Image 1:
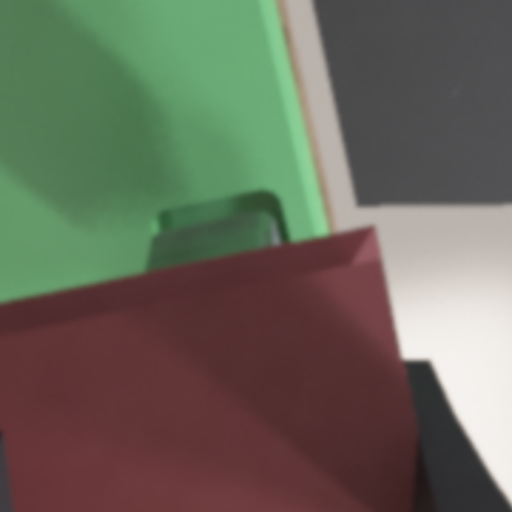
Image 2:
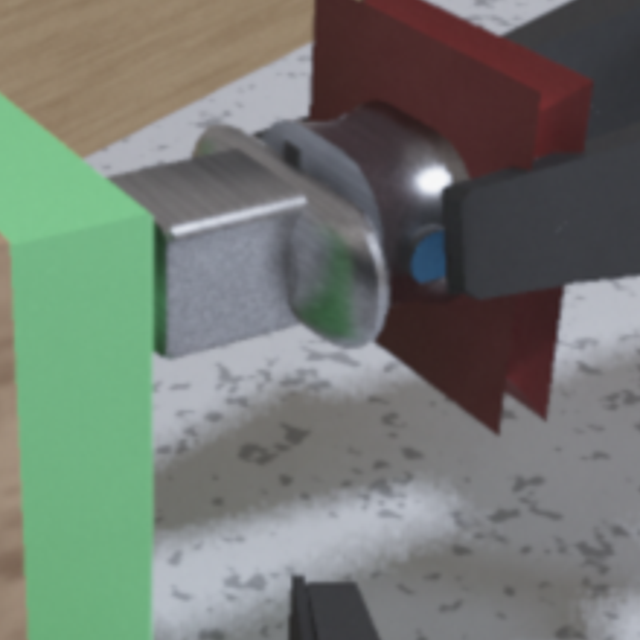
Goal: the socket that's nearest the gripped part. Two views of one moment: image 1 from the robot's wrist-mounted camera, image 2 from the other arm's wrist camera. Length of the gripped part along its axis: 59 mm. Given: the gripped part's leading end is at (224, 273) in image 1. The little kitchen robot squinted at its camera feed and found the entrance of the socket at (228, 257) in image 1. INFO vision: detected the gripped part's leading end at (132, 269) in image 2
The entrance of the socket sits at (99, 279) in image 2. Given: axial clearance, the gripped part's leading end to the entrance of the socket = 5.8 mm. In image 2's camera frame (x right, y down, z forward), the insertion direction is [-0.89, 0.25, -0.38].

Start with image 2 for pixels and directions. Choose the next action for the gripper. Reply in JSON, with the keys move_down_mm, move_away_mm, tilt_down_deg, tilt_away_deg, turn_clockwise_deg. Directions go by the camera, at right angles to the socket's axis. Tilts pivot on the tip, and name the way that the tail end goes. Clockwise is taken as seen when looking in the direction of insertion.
{"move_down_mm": 0.4, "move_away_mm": -0.5, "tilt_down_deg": 0, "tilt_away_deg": 0, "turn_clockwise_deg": 0}
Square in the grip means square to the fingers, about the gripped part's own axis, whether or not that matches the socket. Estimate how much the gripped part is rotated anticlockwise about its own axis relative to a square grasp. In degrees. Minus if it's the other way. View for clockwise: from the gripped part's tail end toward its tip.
+13
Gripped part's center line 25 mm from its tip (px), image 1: (218, 347)
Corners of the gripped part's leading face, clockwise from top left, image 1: (150, 233), (268, 209), (294, 311), (182, 333)
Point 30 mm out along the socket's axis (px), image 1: (223, 343)
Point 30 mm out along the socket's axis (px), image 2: (272, 237)
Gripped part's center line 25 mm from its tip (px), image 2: (274, 234)
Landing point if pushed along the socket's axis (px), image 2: (97, 277)
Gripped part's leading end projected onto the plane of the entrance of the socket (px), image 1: (225, 258)
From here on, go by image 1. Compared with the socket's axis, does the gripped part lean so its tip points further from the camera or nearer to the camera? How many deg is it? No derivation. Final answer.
0°
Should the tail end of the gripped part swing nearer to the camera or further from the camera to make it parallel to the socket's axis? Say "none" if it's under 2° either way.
none
